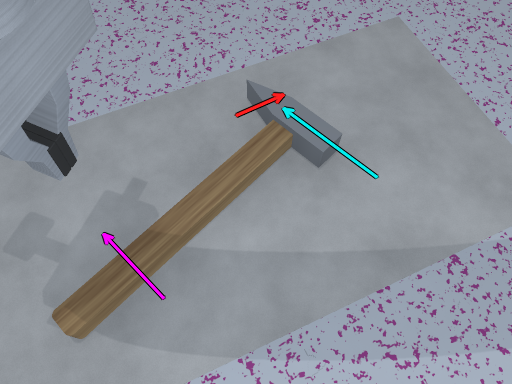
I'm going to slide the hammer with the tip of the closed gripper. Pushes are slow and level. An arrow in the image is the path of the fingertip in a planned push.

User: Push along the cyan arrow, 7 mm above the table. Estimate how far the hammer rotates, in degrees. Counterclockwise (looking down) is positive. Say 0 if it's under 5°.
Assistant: 40
